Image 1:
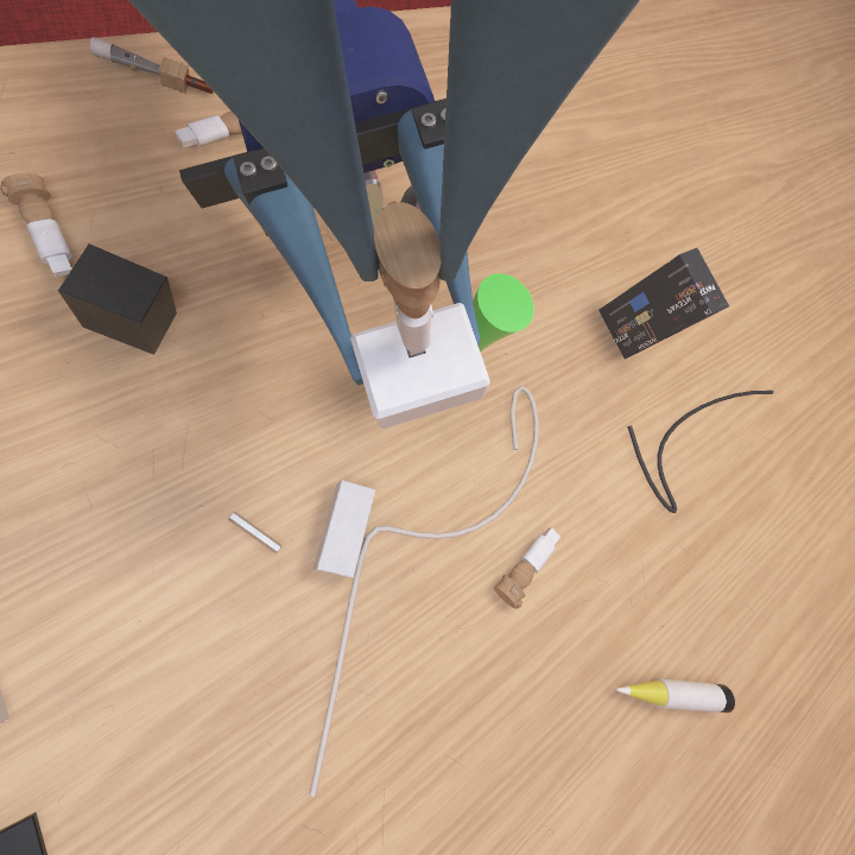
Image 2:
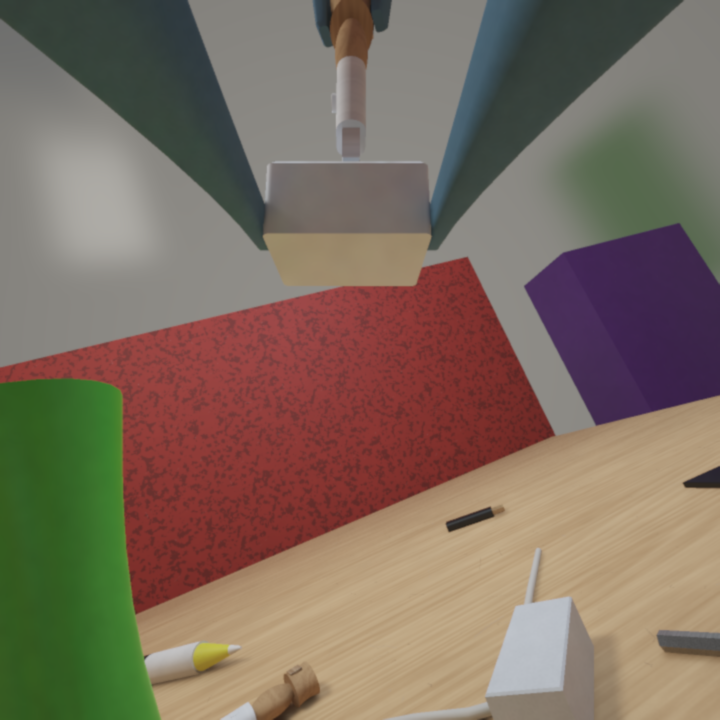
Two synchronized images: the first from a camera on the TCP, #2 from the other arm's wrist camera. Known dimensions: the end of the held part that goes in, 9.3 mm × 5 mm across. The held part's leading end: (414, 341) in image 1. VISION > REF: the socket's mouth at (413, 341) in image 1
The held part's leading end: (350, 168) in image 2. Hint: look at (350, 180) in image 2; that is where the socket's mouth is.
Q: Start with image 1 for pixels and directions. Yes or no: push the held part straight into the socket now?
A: No. Move the held part 2 mm farther from the camera. Then slide it straight in.
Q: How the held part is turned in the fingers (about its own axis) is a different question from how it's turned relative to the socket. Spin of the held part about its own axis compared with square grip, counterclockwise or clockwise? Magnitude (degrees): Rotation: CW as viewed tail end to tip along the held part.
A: counterclockwise, 18°
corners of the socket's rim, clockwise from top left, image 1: (400, 330), (417, 325), (426, 353), (409, 358)
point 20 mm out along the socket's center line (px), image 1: (411, 319)
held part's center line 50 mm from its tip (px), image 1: (409, 268)
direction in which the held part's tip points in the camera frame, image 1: [0.00, 0.17, 0.99]
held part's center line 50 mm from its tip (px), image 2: (351, 31)
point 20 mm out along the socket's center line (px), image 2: (350, 121)
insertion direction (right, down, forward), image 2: [0.00, 0.97, -0.23]
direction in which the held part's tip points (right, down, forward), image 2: [0.00, 0.97, -0.23]
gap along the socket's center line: 5 mm
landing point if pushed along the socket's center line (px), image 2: (350, 184)
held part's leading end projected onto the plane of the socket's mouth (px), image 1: (414, 346)
